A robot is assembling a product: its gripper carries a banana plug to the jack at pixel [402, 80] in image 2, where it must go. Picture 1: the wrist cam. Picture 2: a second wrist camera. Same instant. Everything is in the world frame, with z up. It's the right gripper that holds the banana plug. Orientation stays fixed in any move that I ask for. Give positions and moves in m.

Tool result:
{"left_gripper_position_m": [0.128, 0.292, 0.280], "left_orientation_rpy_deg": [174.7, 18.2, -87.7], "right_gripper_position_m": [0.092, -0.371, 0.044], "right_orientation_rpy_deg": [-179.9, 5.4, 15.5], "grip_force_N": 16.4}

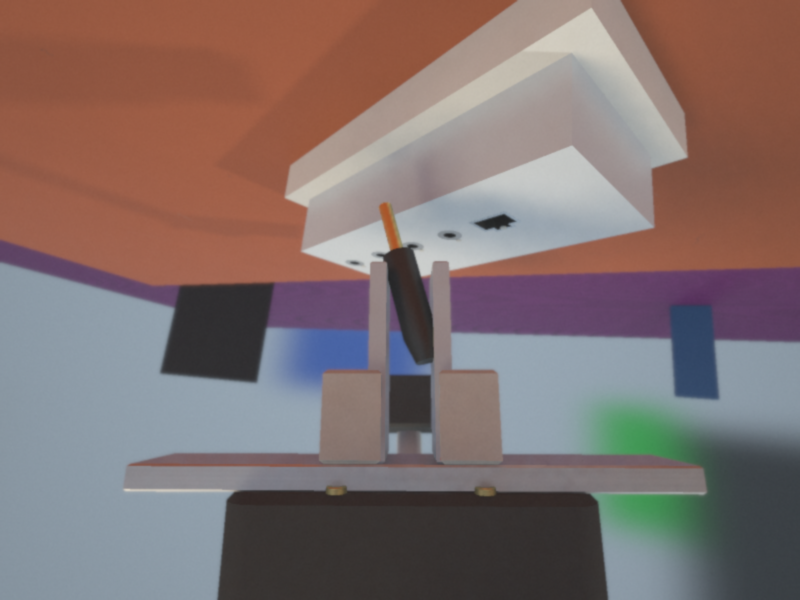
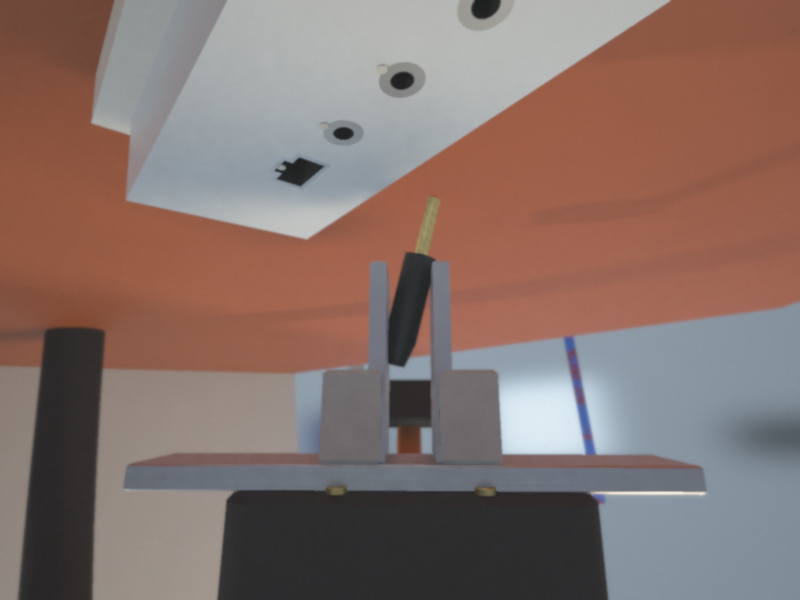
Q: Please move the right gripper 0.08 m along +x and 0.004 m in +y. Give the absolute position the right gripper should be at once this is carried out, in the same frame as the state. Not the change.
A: [0.172, -0.367, 0.044]

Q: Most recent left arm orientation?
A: [174.7, 18.2, -87.7]

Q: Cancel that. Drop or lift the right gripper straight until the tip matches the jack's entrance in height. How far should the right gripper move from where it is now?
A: [0.000, 0.000, -0.004]
